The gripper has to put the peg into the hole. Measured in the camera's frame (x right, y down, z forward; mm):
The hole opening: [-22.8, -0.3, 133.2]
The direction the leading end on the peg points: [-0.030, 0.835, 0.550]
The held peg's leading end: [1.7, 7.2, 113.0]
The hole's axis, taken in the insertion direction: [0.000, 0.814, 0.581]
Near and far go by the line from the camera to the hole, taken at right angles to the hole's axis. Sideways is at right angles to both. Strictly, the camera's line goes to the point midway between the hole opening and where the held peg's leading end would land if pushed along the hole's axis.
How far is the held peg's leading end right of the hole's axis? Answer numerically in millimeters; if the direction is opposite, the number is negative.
22.2

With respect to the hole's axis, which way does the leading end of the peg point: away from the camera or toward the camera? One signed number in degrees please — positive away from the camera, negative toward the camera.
-2

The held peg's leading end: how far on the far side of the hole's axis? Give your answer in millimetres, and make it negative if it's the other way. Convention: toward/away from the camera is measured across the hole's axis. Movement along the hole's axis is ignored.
-23.3

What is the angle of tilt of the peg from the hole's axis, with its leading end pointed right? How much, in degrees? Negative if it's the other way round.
-2
